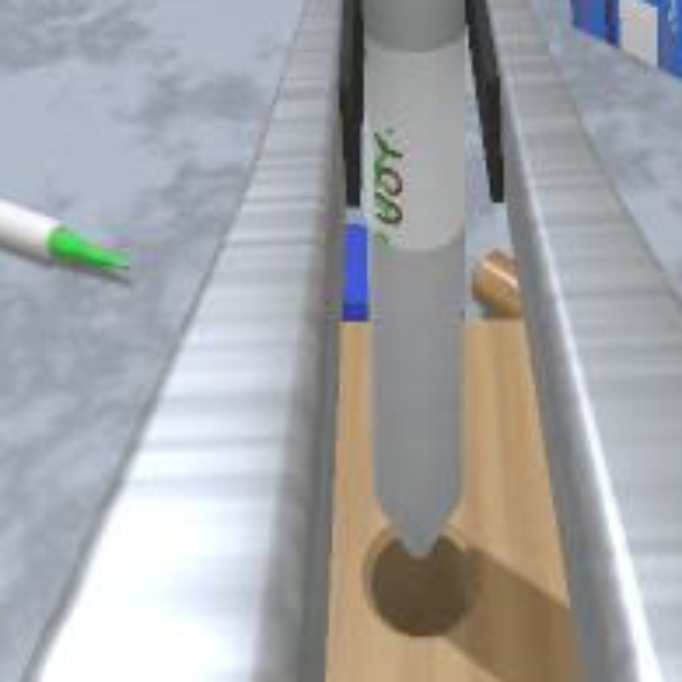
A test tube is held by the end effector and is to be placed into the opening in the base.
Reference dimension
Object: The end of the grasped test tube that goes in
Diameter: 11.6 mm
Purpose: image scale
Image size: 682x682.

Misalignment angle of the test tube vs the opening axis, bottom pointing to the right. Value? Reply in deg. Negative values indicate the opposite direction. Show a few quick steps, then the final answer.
Bottom at [418, 547]
50 mm back along its center line: [415, 217]
If it were straight, that would be at [396, 219]
The difference has a component of 18.9 px to the right
At about 8.41 px/mm, that's 18.9 / 8.41 = 2.2 mm
Its top leans asin(2.2 / 50) = 3° that way, so its bottom points to the left
Answer: -3
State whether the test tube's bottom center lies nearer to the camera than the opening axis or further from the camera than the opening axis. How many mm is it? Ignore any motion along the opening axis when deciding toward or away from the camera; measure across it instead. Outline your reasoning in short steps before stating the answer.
Bottom at [418, 547], opening at [421, 574]
Gap along the axis ≈ 2.1 mm
Pushed straight in, it lands at [418, 559]
Its miss has a component of 15.0 px further from the camera
Scale that way ≈ 8.0 px/mm
Offset = 15.0 / 8.0 = 1.9 mm
Answer: 1.9 mm further
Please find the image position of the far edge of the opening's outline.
[417, 523]
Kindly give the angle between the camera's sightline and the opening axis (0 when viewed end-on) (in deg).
37
